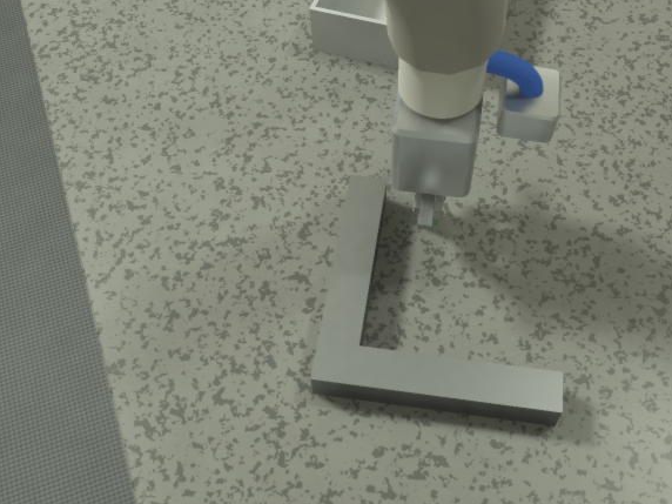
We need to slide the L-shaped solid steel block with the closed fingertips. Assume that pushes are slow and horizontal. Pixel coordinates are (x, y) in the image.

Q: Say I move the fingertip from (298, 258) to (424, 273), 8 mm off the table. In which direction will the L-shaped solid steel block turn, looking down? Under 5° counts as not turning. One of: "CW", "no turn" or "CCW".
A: CW
